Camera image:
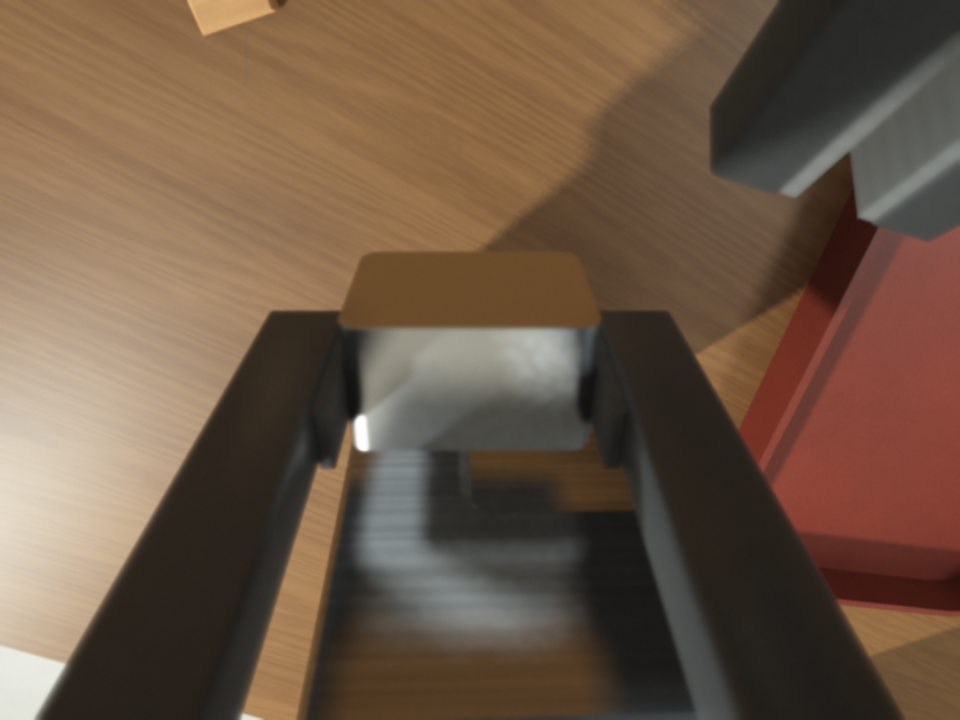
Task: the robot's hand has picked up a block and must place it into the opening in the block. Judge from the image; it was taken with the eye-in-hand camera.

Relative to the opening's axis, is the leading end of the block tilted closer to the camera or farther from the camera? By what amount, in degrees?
0.2° closer
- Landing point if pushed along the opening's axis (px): (469, 445)
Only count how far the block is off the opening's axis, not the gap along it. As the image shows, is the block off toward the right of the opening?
No
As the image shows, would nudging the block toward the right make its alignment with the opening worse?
No
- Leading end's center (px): (469, 398)
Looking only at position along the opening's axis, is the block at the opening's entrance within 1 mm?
No
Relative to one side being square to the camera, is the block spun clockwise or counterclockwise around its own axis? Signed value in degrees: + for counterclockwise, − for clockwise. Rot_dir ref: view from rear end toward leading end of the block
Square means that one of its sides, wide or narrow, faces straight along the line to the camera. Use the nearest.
0.0
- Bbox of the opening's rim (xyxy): [467, 396, 709, 504]
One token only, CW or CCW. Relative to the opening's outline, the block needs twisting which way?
CCW
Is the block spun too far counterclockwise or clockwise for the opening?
Clockwise
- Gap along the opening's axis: 10.0 mm
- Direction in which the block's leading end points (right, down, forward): [0.00, 0.86, 0.51]
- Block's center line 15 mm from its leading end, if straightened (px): (470, 319)
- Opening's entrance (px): (576, 444)
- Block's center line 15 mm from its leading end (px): (469, 318)
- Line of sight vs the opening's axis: 53.0°
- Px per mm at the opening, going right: 5.7
